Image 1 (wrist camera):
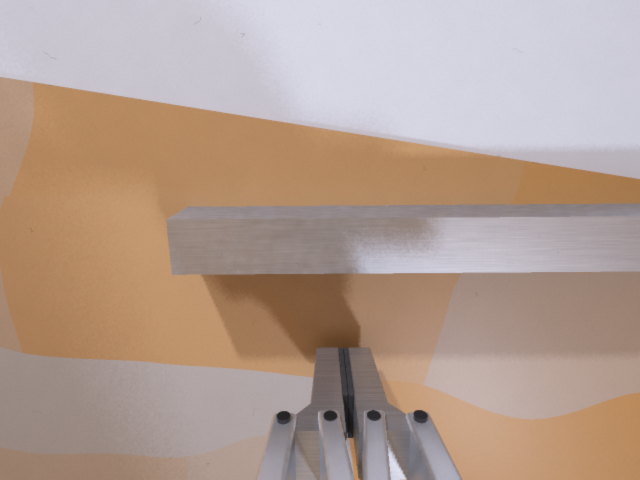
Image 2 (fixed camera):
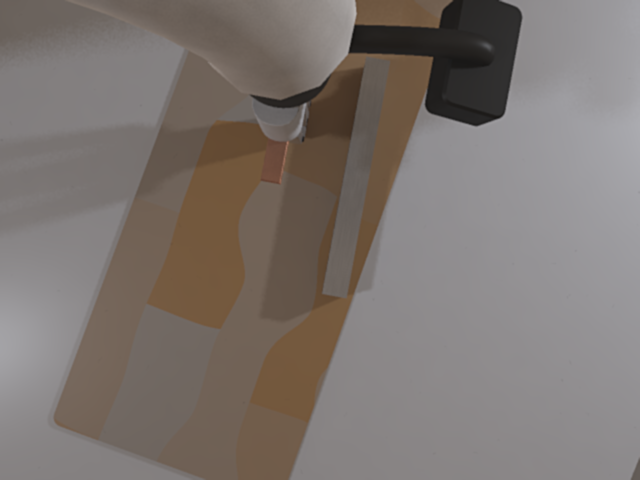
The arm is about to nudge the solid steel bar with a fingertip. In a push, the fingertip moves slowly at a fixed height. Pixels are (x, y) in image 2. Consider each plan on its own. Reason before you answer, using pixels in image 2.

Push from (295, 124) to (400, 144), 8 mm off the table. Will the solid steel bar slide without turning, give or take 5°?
Center of mass: (355, 178)
Looking along the push, its line passes 38 mm left of the center of mass.
Pushing on the left turns it clockwise.
Answer: No.

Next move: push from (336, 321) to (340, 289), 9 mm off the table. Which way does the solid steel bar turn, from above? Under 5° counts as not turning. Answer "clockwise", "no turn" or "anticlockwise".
Center of mass: (355, 178)
The line of the push goes through the center of mass.
That leaves almost no lever to turn it.
Answer: no turn
